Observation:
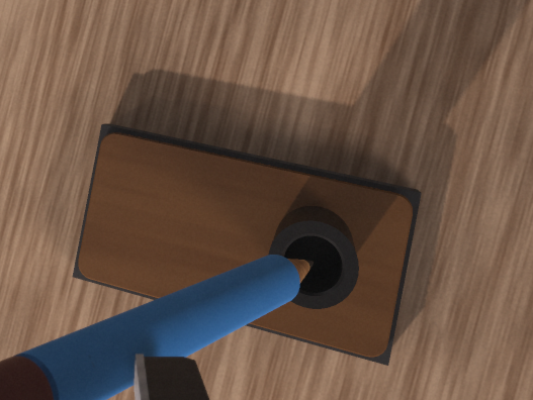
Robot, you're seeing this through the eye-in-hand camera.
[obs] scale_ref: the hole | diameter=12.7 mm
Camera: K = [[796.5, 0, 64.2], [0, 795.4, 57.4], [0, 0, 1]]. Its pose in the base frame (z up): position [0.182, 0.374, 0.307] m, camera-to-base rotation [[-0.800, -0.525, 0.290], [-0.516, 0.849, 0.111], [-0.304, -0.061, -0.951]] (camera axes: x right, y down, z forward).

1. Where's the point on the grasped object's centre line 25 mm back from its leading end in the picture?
(260, 286)

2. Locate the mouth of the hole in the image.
(312, 264)

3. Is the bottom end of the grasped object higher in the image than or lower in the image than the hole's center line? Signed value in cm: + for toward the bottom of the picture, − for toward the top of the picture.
-0.36

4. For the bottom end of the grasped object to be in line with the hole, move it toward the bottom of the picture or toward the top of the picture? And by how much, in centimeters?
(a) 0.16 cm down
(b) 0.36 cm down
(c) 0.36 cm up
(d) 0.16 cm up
b

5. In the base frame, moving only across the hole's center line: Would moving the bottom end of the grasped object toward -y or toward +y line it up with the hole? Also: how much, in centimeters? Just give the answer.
+y, 0.30 cm

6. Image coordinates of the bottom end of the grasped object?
(311, 262)

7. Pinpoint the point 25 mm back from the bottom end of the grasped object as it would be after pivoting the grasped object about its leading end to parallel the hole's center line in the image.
(310, 289)

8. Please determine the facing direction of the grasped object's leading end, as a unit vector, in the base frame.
[-0.28, -0.20, -0.94]

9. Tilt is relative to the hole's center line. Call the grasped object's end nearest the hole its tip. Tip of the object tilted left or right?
Right

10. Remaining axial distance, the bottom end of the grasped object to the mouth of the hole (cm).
Can't tell exactly when looking along the axis: roughly 0.10 to 2.20 cm. A side view would settle it.

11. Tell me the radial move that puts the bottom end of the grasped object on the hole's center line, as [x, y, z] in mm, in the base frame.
[-2.0, 3.0, 0.0]

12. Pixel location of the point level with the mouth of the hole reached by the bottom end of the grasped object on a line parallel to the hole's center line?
(312, 248)

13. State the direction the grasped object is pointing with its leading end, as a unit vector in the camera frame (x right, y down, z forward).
[0.61, 0.04, 0.79]

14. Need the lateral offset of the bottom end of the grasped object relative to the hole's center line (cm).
0.36 cm

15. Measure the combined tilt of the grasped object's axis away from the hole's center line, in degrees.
19.8°
